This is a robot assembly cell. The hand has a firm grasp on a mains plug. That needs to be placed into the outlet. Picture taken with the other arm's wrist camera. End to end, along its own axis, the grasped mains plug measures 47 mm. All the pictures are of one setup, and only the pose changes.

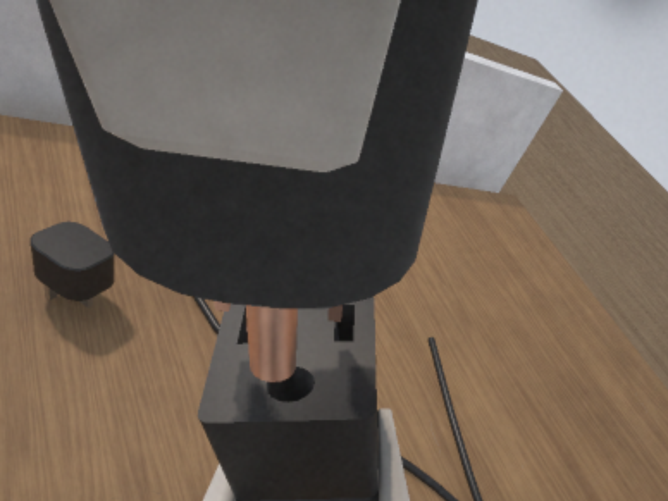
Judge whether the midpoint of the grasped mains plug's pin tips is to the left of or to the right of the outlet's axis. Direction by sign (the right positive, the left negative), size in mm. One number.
-1

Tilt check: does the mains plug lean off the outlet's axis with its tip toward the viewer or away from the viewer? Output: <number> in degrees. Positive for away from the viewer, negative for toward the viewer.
+3

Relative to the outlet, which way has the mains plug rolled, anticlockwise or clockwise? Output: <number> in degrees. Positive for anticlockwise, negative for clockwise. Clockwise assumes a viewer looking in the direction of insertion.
+1

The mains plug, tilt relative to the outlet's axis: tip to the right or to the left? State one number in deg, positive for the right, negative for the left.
-9
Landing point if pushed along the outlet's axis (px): [287, 374]

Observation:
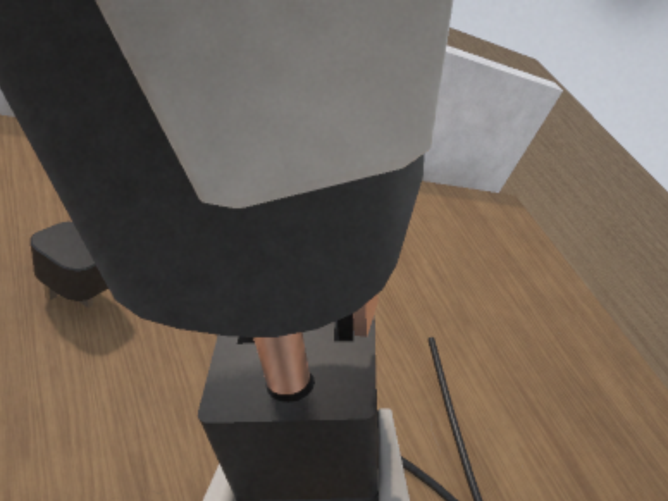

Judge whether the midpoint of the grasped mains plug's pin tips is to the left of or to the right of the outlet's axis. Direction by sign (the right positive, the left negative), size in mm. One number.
+1

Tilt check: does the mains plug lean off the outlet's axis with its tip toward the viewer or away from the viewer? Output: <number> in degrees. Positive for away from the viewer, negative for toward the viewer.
+2

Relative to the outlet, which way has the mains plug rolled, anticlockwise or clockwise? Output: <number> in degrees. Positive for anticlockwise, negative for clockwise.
-13

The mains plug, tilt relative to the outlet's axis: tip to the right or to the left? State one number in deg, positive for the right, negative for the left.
0
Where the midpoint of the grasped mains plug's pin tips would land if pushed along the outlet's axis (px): [309, 373]

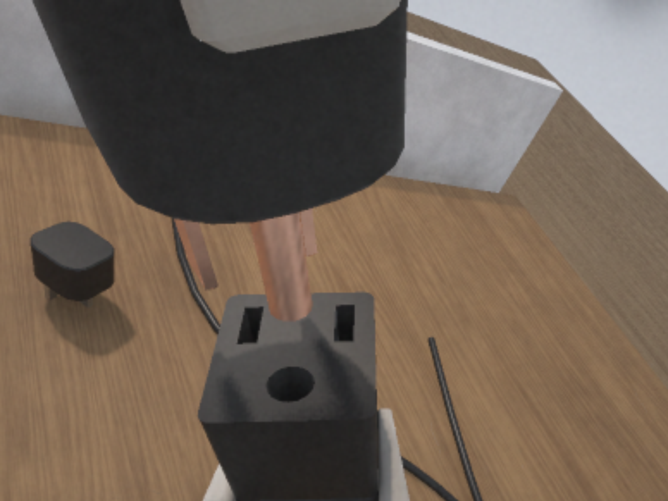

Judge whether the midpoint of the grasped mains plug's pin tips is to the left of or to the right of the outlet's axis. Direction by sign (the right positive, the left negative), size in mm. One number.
-1

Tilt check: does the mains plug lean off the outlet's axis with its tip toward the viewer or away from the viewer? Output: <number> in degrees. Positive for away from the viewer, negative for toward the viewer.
0

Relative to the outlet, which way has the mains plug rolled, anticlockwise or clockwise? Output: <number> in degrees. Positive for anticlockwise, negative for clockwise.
+29

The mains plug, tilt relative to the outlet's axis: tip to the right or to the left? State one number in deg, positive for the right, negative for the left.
0
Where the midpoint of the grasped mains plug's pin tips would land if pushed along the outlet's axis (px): [283, 341]

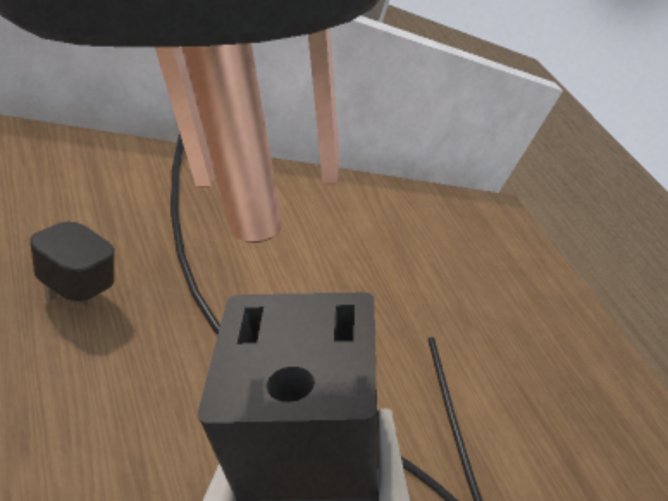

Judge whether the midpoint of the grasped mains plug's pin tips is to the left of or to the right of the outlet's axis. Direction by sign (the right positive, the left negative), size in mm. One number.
0

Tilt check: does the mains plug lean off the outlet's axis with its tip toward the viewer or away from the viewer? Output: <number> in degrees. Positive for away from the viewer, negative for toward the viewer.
0

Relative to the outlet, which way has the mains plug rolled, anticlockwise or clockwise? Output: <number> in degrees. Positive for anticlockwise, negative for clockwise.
0

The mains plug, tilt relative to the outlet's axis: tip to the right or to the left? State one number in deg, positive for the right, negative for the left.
0
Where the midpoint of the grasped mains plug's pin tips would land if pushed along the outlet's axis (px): [294, 350]
